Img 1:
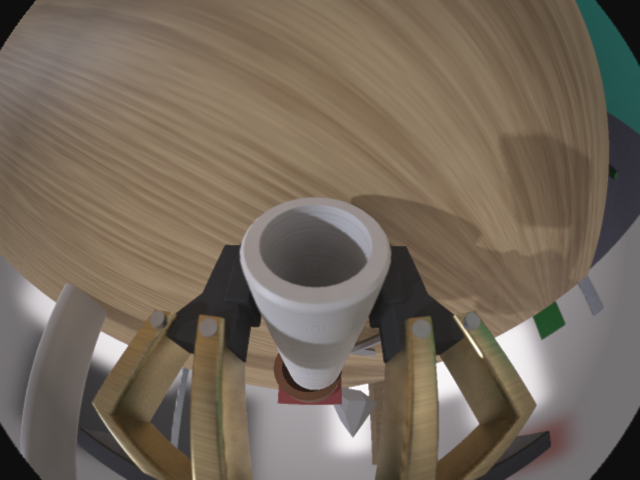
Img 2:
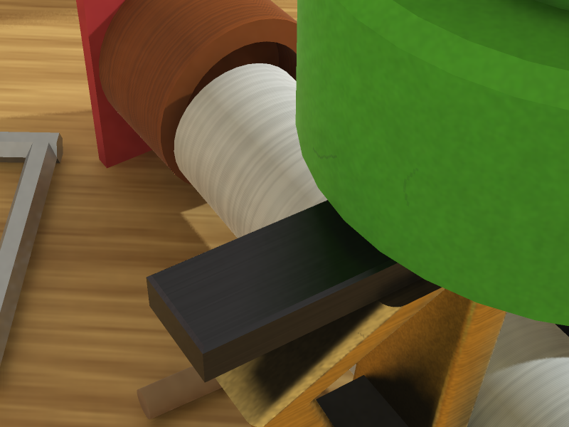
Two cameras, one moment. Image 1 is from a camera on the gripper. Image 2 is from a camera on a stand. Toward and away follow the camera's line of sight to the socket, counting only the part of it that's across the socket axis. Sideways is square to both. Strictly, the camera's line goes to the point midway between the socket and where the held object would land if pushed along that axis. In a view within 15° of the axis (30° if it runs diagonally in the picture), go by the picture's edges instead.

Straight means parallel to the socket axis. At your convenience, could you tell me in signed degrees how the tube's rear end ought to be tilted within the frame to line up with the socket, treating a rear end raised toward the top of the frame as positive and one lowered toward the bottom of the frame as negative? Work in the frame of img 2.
+2°
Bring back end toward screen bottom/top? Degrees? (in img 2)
Toward screen top, 2°
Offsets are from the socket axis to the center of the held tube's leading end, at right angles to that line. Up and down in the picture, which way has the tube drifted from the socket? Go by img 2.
Down
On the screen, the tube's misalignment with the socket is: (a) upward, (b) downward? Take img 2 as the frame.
(b) downward
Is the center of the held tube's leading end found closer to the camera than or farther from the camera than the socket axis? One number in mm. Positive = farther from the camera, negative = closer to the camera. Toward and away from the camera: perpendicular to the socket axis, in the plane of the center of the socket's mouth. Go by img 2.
-2.0
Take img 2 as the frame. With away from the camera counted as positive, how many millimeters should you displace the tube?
2.0 mm
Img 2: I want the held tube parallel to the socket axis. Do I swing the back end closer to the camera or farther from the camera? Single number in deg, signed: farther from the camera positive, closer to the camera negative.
1
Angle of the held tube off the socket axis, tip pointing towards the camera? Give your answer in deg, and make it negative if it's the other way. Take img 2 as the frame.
-1
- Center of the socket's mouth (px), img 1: [307, 367]
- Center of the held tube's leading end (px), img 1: [314, 365]
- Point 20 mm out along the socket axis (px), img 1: [305, 360]
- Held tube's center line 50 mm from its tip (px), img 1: [314, 340]
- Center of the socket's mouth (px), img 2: [246, 107]
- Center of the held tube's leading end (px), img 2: [238, 127]
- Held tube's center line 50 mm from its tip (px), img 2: [367, 262]
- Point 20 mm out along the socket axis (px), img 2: [295, 153]
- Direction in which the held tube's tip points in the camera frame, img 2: [-0.53, -0.58, 0.62]
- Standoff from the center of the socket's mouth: 4.3 mm
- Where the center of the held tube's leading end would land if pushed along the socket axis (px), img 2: [228, 117]
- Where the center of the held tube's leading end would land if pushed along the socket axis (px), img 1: [315, 366]
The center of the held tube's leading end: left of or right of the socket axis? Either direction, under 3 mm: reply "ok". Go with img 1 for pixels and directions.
Right
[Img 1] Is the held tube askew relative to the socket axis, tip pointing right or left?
Left
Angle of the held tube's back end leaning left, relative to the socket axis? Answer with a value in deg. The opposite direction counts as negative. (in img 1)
-2
